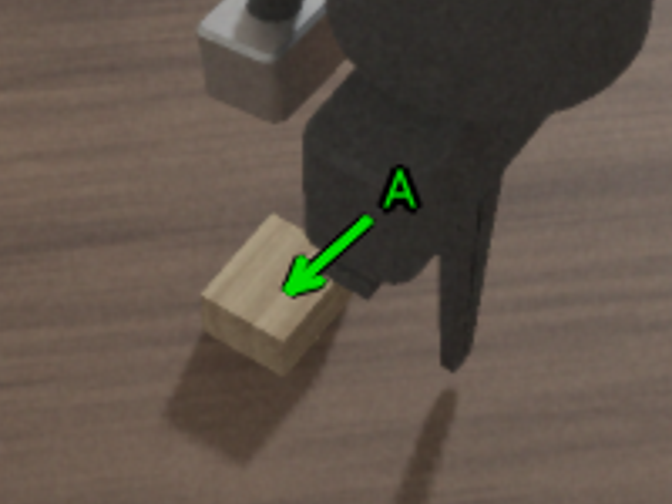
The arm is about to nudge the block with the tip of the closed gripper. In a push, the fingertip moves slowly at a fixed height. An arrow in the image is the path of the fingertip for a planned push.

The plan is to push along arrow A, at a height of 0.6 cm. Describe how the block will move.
It slides along with almost no turn.
